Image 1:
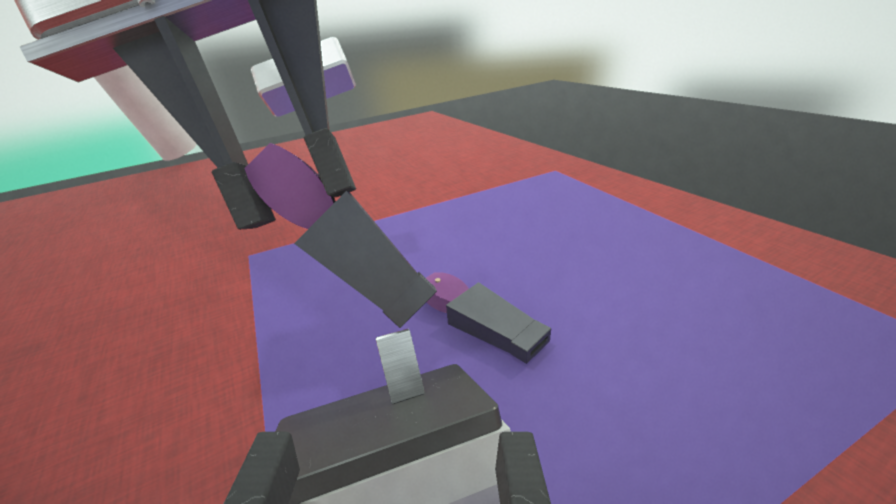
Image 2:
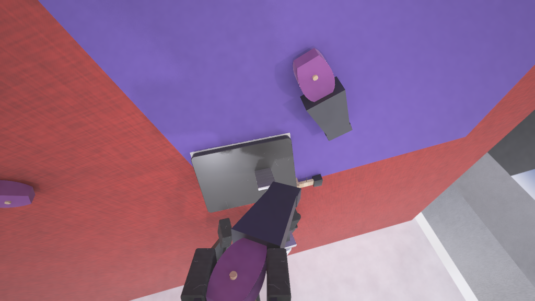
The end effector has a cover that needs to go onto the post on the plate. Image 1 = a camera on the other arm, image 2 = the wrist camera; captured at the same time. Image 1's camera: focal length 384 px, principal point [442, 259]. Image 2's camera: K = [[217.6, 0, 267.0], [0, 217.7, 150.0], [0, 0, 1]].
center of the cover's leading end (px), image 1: [418, 307]
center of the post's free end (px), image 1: [392, 333]
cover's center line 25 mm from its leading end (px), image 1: [375, 266]
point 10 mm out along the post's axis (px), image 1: [386, 309]
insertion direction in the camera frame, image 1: [0.23, 0.97, 0.06]
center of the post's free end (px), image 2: [267, 187]
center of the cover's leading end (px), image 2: [286, 189]
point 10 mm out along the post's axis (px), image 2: [269, 195]
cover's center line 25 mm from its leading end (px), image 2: [274, 212]
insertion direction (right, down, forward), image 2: [-0.16, -0.39, 0.91]
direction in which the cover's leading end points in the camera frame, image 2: [0.39, -0.42, 0.82]
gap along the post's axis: 7.5 mm
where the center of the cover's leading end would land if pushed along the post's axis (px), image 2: [284, 184]
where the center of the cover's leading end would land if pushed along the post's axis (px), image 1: [422, 324]
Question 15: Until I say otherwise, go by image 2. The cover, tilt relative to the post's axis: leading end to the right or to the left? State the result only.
right
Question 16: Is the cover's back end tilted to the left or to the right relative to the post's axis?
left
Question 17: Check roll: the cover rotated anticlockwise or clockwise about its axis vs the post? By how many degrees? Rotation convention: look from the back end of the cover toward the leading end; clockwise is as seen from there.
9 degrees clockwise
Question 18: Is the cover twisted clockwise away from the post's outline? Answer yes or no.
Yes
